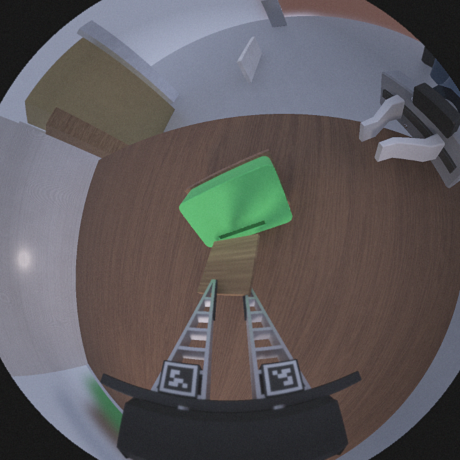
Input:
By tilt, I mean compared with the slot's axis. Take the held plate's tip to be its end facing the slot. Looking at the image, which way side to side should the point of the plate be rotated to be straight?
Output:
Left
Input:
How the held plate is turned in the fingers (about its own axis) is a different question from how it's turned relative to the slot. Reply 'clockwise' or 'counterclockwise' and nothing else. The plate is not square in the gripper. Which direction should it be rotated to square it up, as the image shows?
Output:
clockwise
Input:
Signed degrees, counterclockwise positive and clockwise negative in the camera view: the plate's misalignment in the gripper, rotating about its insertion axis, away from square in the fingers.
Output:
30.1°
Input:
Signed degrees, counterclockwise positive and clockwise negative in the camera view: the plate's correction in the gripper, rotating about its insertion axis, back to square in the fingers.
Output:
-30.1°
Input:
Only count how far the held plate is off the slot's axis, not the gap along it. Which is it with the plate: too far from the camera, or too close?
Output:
Too far from the camera, 3.7 mm.
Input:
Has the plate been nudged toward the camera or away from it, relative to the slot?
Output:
Away from it
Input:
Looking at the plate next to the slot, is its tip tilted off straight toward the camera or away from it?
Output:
Its tip is tilted off toward the camera.
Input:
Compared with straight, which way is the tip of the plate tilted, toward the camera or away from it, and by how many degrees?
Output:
Toward the camera, 12.8°
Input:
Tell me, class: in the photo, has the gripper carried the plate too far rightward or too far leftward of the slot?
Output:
It has carried it too far leftward.
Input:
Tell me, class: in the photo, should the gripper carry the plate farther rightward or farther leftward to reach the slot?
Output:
It should carry it farther rightward.
